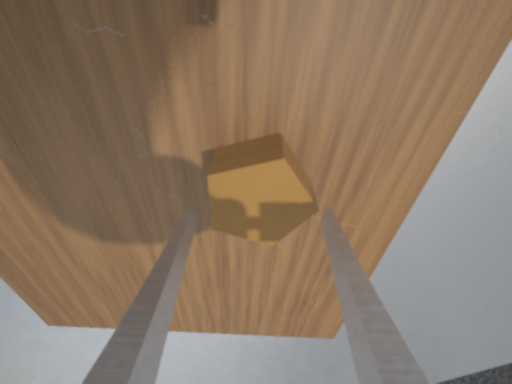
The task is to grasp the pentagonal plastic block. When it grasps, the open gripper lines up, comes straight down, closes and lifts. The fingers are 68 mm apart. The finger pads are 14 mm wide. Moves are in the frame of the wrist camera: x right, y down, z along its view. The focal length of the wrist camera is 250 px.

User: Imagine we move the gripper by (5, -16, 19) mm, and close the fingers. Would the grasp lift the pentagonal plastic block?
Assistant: Yes.
